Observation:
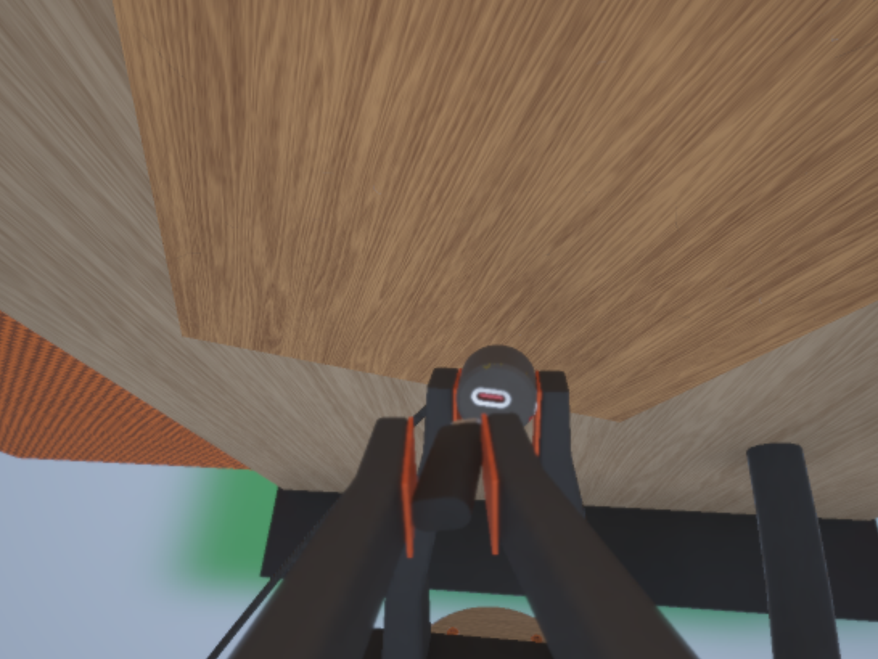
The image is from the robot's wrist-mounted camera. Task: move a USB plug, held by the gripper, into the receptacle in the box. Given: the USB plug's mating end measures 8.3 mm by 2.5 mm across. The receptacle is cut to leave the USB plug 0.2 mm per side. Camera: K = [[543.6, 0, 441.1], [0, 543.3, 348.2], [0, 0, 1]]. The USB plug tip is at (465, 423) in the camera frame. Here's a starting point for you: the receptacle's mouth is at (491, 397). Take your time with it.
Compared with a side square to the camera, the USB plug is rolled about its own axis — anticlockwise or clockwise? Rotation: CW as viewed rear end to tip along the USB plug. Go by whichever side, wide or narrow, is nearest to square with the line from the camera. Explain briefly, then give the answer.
Across its tip, its midline runs from (451, 425) to (480, 420)
Square to the camera, that would run from (451, 418) to (480, 427)
So it's rolled about 29° anticlockwise
Answer: Anticlockwise
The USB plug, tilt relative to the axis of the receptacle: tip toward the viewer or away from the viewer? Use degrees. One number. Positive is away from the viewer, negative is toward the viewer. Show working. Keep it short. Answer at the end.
Tip at (465, 423)
30 mm back along its center line: (447, 486)
If it were straight, that would be at (454, 487)
The difference has a component of 0.1 px toward the viewer
At about 3.7 px/mm, that's 0.1 / 3.7 = 0.0 mm
Its rear end leans asin(0.0 / 30) = 0° that way
Answer: 0
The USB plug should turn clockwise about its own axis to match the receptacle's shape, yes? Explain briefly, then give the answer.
Across its tip, its midline runs from (451, 425) to (480, 420)
Matched to the receptacle, that would run from (451, 420) to (480, 425)
So it's rolled about 20° anticlockwise
Answer: Yes
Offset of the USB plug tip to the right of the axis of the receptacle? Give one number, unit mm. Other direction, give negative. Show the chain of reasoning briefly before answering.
Tip at (465, 423), receptacle at (491, 397)
Gap along the axis ≈ 11.0 mm
Pushed straight in, it lands at (469, 404)
Its miss has a component of 20.7 px to the left
Scale that way ≈ 3.42 px/mm
Offset = 20.7 / 3.42 = 6.1 mm
Answer: -6.1
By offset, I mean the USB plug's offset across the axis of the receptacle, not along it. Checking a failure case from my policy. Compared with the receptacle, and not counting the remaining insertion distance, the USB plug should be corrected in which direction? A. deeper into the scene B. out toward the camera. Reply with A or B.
B
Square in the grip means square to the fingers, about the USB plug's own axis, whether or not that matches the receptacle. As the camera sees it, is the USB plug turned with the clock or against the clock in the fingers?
against
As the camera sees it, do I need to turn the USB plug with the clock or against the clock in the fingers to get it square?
with
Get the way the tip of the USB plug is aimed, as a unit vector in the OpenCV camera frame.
[0.18, -0.35, 0.92]
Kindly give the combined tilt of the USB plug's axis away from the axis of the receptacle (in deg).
3
